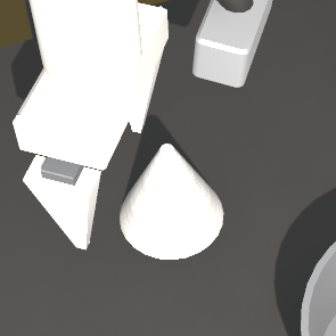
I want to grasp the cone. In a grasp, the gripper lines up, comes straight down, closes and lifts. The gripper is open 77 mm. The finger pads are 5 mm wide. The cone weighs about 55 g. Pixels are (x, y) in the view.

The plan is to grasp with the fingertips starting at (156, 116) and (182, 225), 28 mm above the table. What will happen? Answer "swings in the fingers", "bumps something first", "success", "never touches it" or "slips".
success
